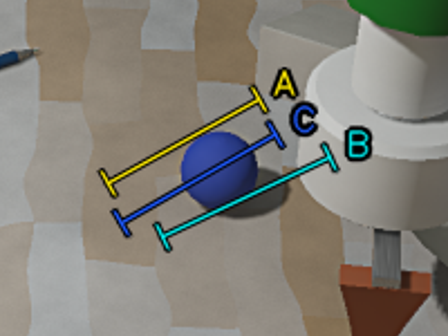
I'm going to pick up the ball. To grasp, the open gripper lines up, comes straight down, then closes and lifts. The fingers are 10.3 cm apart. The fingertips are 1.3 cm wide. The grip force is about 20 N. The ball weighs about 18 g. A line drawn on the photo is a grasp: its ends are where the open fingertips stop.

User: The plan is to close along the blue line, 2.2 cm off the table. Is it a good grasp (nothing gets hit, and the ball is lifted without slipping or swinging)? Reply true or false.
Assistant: true
